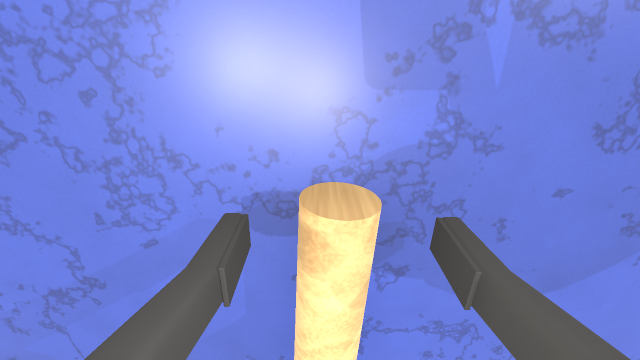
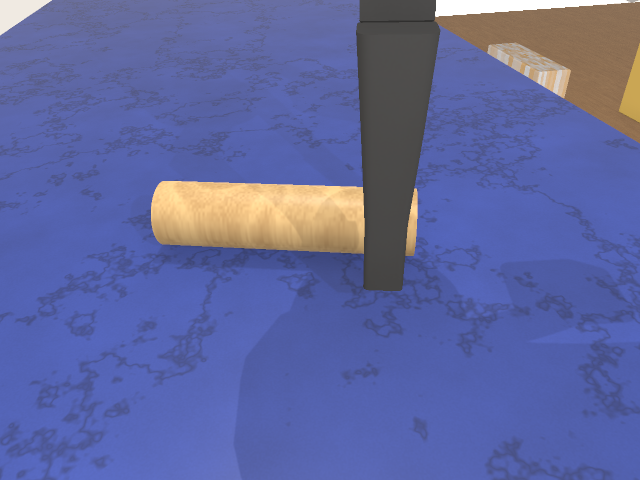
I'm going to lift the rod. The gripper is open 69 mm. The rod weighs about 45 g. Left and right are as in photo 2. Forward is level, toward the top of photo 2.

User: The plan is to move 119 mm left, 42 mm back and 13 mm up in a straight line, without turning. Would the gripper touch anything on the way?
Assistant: Yes
